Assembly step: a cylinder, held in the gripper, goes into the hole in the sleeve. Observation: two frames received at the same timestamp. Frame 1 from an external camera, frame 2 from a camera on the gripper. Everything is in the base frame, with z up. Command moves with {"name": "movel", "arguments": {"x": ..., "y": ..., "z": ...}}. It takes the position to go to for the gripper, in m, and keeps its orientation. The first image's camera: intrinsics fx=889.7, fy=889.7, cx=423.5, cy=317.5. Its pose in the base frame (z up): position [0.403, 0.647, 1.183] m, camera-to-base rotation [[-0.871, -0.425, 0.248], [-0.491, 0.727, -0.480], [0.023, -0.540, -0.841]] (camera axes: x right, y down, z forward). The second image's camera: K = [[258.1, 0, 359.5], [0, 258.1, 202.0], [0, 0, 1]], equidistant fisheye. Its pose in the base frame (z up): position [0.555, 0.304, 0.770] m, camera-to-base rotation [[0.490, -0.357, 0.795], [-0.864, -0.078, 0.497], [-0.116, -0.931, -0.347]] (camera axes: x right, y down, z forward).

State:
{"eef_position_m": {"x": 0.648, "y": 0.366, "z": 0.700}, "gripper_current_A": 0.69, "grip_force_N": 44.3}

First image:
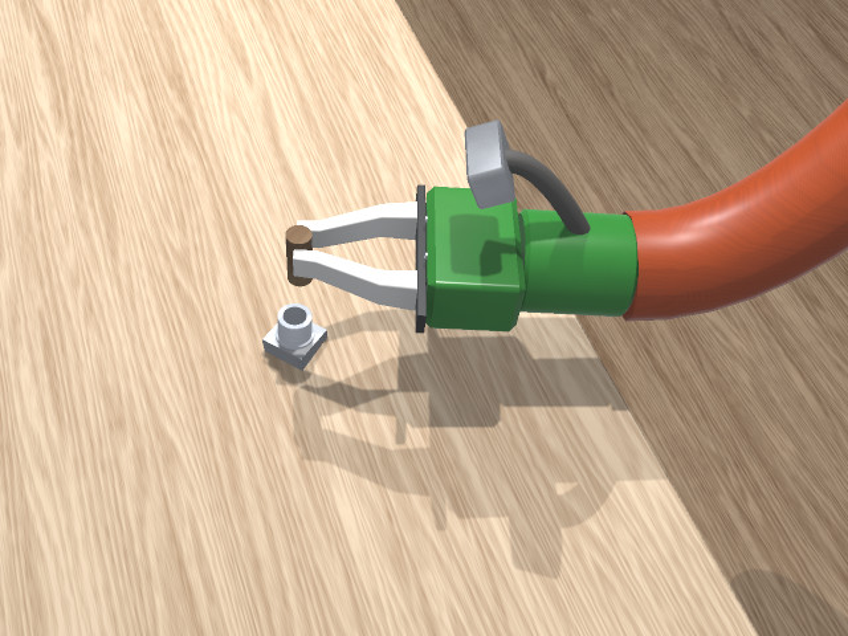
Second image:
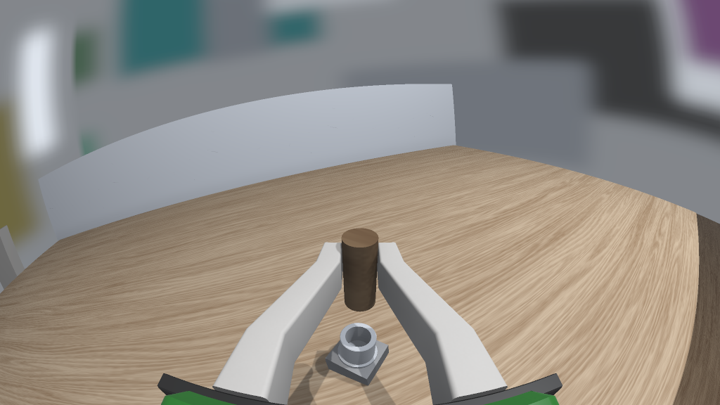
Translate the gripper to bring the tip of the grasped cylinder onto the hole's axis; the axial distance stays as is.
{"name": "movel", "arguments": {"x": 0.652, "y": 0.368, "z": 0.700}}
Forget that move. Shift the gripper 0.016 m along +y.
{"name": "movel", "arguments": {"x": 0.648, "y": 0.382, "z": 0.700}}
